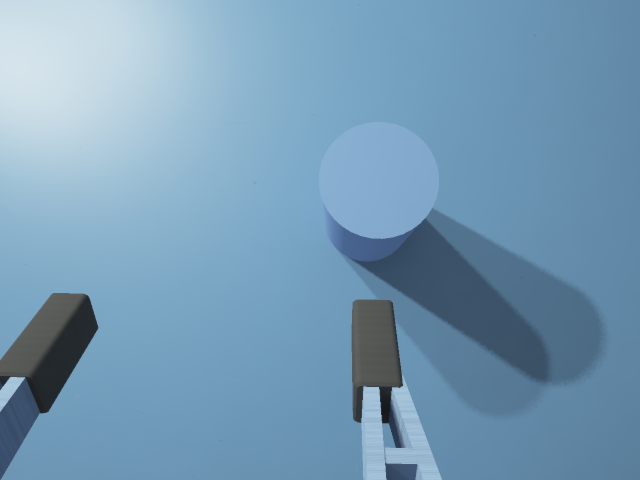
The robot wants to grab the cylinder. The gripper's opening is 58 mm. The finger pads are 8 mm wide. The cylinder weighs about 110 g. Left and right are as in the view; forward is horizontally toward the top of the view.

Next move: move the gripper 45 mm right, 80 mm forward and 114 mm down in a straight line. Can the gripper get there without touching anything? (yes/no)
no
